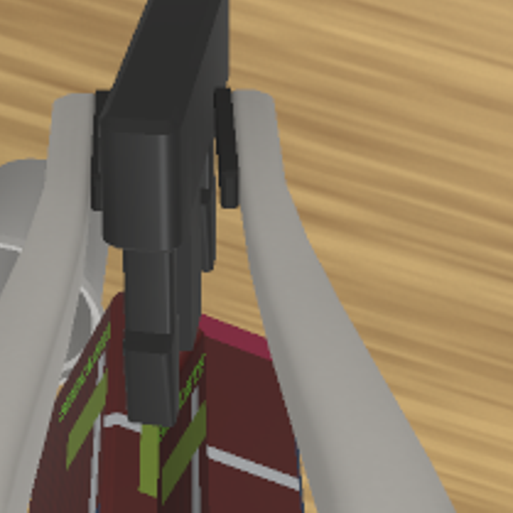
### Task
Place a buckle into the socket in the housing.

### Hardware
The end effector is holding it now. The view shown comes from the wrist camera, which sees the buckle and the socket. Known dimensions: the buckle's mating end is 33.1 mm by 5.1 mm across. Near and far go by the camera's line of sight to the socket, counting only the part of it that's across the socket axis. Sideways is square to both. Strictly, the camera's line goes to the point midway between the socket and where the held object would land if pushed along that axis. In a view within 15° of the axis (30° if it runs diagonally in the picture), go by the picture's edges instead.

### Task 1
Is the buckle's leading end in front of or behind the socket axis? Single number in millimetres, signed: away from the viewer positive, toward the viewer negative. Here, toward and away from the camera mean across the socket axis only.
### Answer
-3
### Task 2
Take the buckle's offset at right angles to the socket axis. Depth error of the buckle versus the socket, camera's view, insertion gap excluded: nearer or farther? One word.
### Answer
nearer
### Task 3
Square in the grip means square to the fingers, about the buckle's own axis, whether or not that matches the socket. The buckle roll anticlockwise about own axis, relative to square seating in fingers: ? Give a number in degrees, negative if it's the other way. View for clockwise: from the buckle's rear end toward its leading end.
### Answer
-11
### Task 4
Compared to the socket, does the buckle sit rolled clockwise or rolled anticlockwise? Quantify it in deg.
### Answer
clockwise, 10 degrees
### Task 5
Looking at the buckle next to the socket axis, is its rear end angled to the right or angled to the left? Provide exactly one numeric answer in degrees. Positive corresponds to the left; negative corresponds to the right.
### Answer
25
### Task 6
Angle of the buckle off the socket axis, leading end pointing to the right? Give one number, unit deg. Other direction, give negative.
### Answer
25
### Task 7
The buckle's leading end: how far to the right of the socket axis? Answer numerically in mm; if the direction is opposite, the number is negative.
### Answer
-6
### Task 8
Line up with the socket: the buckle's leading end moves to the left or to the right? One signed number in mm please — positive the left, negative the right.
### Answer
-6
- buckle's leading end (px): (174, 333)
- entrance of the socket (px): (183, 421)
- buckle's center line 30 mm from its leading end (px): (170, 100)
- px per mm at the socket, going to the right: 8.8
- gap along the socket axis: 12 mm
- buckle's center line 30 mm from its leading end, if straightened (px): (294, 131)
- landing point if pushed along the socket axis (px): (131, 406)
